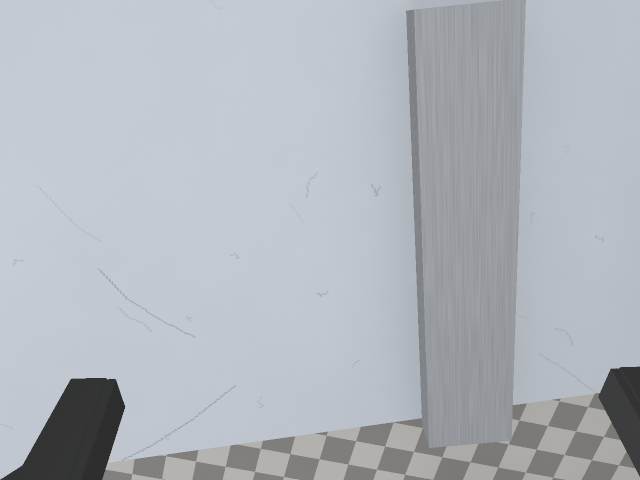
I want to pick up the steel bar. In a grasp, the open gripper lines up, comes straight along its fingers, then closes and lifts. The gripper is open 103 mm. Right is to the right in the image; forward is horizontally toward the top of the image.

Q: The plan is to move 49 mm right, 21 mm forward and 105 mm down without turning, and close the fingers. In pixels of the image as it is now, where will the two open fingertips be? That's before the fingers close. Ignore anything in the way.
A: (334, 174) and (607, 169)

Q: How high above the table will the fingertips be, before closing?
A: 13 mm

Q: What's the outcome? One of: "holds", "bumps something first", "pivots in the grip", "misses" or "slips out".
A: pivots in the grip

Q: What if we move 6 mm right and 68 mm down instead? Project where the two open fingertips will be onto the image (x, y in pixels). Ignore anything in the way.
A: (204, 265) and (517, 259)

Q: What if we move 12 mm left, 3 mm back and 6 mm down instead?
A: (77, 386) and (534, 377)

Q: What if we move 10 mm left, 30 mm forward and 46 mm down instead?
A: (124, 193) and (505, 187)

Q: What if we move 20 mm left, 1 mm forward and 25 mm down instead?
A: (73, 328) and (478, 320)

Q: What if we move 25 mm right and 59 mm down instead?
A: (260, 276) and (589, 269)

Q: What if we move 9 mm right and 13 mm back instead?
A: (168, 441) and (631, 431)
